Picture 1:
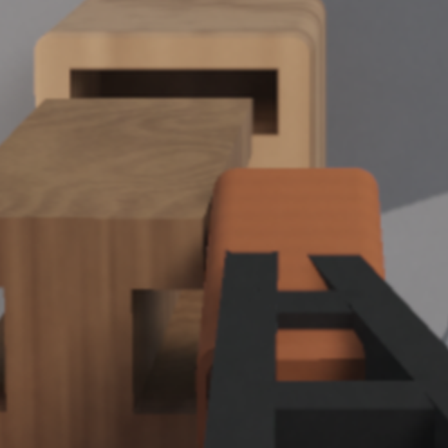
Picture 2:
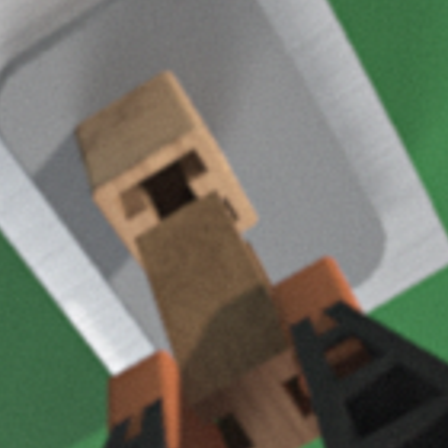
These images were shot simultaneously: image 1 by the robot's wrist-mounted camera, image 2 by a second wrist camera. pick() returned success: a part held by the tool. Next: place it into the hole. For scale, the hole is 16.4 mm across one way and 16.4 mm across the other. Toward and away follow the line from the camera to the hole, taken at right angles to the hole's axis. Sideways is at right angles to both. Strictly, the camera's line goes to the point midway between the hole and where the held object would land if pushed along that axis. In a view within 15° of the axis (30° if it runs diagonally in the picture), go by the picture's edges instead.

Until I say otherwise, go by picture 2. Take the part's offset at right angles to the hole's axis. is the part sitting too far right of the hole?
yes
